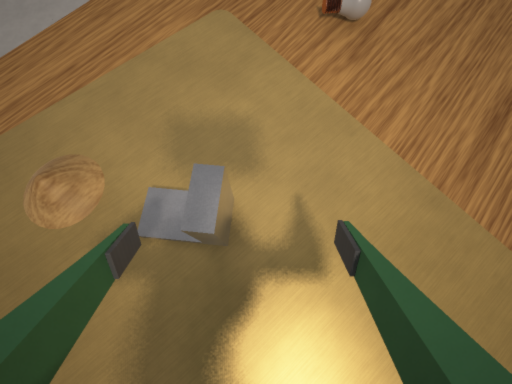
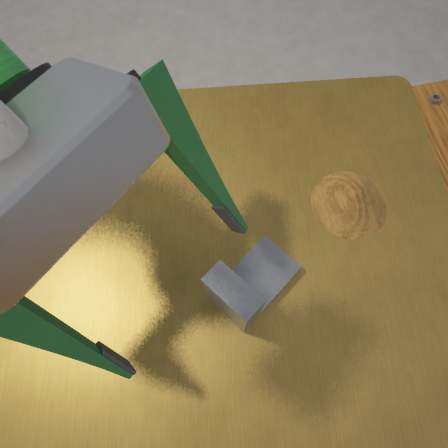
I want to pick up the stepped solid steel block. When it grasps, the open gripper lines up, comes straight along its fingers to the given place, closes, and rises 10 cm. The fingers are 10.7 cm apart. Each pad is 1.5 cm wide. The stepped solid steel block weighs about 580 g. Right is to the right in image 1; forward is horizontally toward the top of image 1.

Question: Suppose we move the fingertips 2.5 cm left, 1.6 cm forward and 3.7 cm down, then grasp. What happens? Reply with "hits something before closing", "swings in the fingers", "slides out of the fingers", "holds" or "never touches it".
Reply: holds

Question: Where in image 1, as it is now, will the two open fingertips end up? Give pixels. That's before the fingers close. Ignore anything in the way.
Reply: (132, 218) and (281, 217)

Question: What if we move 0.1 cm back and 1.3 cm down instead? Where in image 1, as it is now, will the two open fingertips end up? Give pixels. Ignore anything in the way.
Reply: (148, 238) and (328, 236)

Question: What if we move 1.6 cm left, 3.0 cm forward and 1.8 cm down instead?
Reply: (134, 191) and (297, 189)
